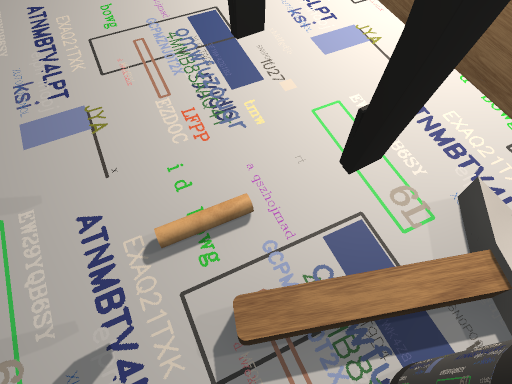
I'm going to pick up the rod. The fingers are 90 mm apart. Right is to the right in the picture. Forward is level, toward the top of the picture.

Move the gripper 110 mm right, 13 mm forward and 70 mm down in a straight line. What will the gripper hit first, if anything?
Nothing
